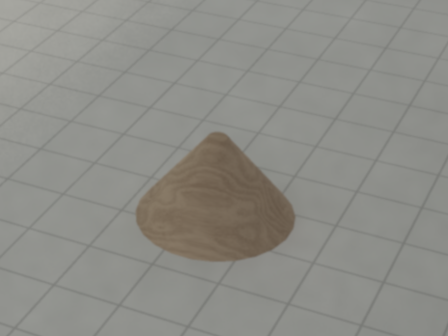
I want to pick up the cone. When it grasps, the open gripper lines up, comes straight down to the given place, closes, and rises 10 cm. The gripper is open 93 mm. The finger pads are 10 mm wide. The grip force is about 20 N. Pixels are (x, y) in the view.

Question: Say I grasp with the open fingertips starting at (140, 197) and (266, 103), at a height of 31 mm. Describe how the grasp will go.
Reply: It slips out of the fingers as they lift.
